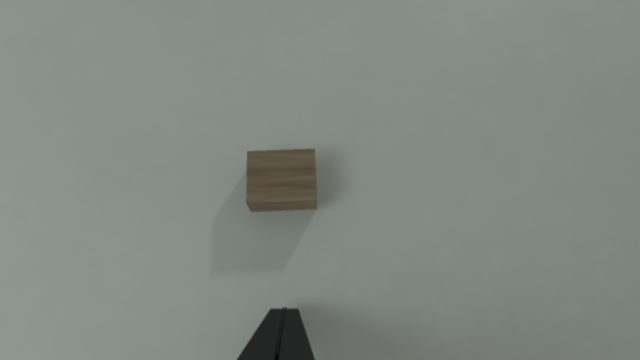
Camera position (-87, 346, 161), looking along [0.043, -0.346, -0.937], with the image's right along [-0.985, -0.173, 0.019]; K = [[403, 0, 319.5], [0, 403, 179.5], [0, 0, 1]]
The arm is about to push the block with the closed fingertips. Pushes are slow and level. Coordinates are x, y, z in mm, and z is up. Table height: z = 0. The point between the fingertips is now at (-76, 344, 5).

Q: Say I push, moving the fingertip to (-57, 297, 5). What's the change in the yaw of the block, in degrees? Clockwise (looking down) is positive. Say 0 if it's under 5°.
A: 27

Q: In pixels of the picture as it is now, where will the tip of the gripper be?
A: (261, 190)
